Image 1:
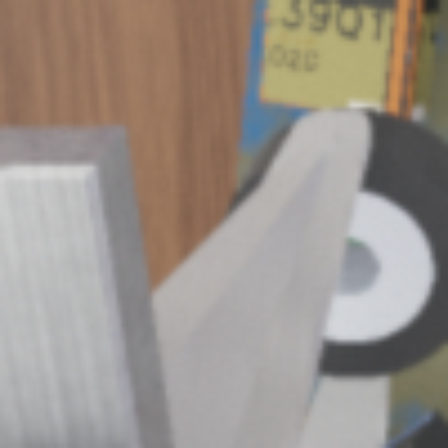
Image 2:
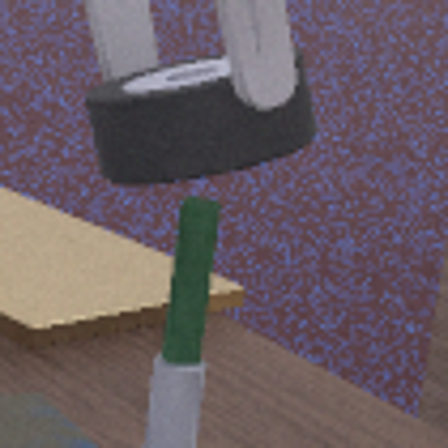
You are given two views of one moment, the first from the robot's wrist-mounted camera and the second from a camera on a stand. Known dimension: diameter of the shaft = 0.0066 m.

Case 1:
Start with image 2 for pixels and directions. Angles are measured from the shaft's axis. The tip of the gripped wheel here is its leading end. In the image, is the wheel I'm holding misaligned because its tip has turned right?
Yes
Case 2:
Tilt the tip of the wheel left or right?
Left
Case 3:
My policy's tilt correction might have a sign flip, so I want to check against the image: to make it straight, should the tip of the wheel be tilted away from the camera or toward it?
The tip should be tilted away from the camera.
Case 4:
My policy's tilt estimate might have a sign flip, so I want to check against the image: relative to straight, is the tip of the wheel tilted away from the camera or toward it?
The tip is tilted toward the camera.
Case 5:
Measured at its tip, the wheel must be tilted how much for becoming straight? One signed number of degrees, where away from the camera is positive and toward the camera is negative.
+3°
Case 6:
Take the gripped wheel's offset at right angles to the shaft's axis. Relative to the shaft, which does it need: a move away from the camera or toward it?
away
